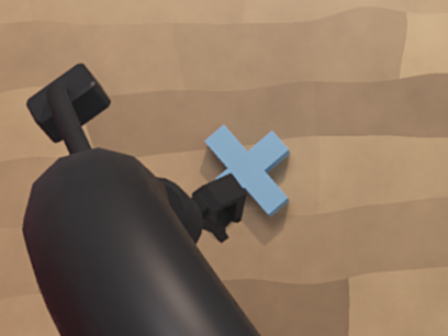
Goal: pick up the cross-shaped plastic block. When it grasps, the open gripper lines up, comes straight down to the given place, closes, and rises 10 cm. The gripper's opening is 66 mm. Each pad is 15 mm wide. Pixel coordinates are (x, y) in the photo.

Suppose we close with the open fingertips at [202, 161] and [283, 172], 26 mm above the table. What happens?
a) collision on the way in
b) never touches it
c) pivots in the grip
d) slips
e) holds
b
